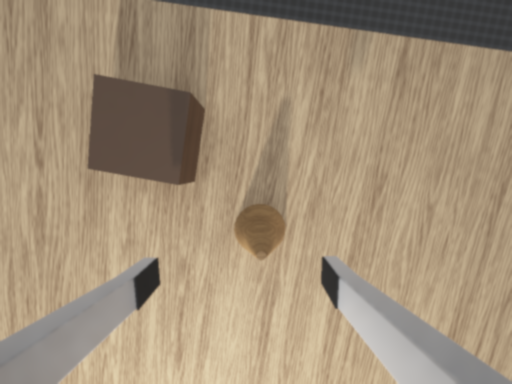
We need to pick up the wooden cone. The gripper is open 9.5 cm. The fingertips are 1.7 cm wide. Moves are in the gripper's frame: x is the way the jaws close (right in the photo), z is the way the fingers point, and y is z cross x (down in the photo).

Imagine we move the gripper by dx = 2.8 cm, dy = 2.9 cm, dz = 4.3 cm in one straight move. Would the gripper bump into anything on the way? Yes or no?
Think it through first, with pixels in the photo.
Path of the gripper's tip: [240, 270] to [278, 274]
Height above the table: 6.7 cm to 2.4 cm
Nothing is in the way.
Answer: No

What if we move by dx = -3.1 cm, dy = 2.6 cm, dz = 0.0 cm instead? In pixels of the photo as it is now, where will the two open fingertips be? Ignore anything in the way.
[111, 311] and [267, 310]

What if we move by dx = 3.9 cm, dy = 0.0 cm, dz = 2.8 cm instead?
[231, 249] and [359, 248]

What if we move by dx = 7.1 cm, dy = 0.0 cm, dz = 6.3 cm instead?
[271, 232] and [373, 231]

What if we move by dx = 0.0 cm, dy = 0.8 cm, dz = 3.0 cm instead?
[181, 258] and [306, 257]
